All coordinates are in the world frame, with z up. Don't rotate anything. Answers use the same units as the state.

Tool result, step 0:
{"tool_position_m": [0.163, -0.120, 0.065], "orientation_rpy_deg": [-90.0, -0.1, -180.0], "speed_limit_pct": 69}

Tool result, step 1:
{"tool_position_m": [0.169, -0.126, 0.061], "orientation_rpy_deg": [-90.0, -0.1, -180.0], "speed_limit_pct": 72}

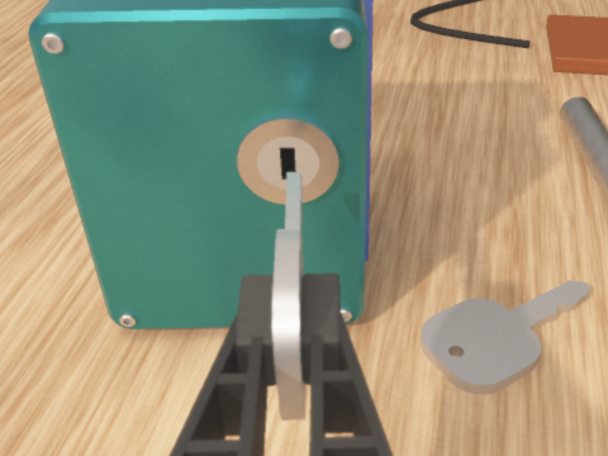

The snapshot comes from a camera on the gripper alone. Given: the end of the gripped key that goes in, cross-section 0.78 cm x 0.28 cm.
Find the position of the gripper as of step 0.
[0.163, -0.120, 0.065]
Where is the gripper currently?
[0.169, -0.126, 0.061]
